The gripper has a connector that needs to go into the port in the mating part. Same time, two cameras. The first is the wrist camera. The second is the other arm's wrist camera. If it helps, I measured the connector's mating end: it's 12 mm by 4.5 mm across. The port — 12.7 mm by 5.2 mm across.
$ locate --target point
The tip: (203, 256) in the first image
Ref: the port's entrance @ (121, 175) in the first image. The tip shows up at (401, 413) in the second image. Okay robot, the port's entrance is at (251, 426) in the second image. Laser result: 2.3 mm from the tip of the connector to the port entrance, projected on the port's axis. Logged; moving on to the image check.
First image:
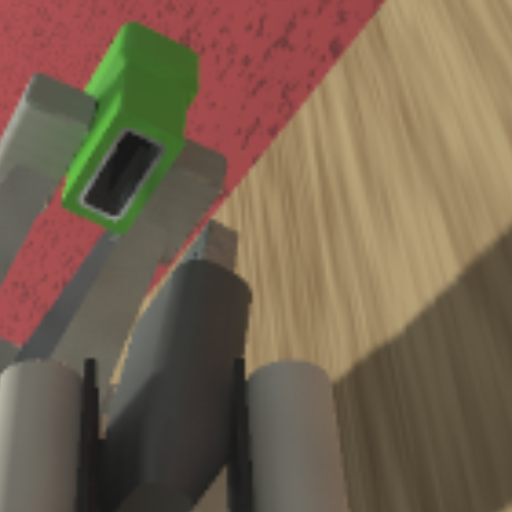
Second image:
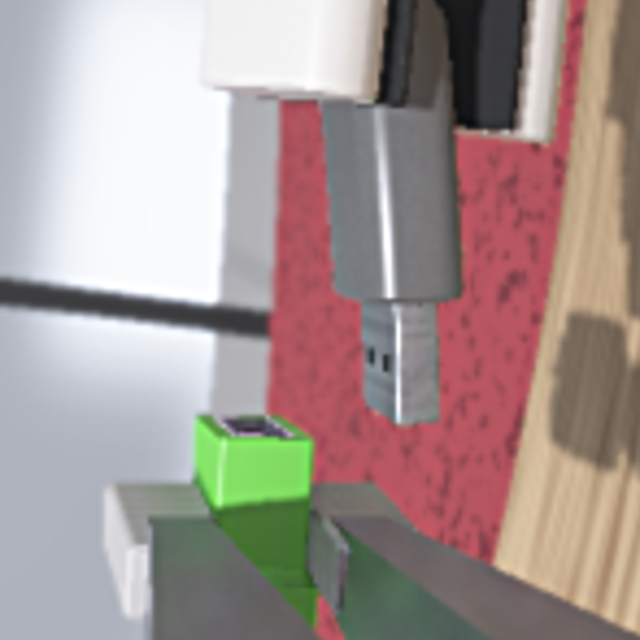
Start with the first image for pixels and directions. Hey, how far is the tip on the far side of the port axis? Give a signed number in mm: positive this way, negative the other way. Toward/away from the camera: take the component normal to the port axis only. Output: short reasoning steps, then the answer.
The first image: tip at (203, 256), port at (121, 175)
The second image: tip at (401, 413), port at (251, 426)
Let g be the gap along the axis, d the offset away from the first image's camera, and s the offset to the right in the first image
s ≈ 11.6 mm
In the first image it looks 9.0 mm out along the axis: 0.56 g + 0.83 d - 0.06 s = 9.0
In the second image it looks 2.0 mm out along the axis: 0.99 g - 0.12 d + 0.08 s = 2.0
Solving: g = 2.3 mm, d = 10.1 mm
Answer: 10.1
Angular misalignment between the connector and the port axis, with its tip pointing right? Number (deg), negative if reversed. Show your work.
Tip at (203, 256)
30 mm back along its center line: (170, 414)
If it were straight, that would be at (198, 420)
The difference has a component of 28.3 px left
At about 9.07 px/mm, that's 28.3 / 9.07 = 3.1 mm
Its rear end leans asin(3.1 / 30) = 6° that way, so its tip points right
Answer: 6
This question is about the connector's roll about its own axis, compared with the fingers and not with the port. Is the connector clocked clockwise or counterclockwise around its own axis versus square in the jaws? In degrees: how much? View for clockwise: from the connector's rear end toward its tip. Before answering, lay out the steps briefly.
Across its tip, its midline runs from (188, 248) to (218, 263)
Square in the fingers, that would run from (186, 254) to (220, 257)
So it's rolled about 28° clockwise
Answer: Clockwise, 28 degrees
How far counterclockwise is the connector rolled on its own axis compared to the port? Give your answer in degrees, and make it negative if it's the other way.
1
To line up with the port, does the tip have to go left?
Yes
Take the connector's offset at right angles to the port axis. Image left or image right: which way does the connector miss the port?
Image right
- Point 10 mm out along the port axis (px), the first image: (114, 220)
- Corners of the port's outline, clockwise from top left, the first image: (126, 129), (162, 147), (116, 218), (81, 201)
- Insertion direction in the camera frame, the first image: [0.03, -0.50, 0.87]
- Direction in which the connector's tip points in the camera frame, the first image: [0.14, -0.48, 0.87]
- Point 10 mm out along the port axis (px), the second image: (255, 330)
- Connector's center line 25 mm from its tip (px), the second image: (389, 166)
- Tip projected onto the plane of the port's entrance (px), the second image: (400, 435)
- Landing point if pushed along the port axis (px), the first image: (204, 245)
